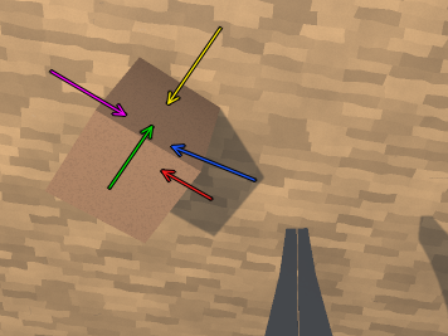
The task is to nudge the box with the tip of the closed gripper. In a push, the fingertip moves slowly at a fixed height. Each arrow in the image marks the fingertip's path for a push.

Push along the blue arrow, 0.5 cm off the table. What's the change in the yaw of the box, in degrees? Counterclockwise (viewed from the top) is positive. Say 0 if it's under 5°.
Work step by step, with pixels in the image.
The push goes from (254, 180) to (172, 146).
In the image, it goes mostly left.
The center of mass is at (142, 144). Projected to the push's height, it's at (156, 119).
The push's line passes below the center of mass.
Pushing left, below the center of mass, turns it clockwise.
Answer: -21
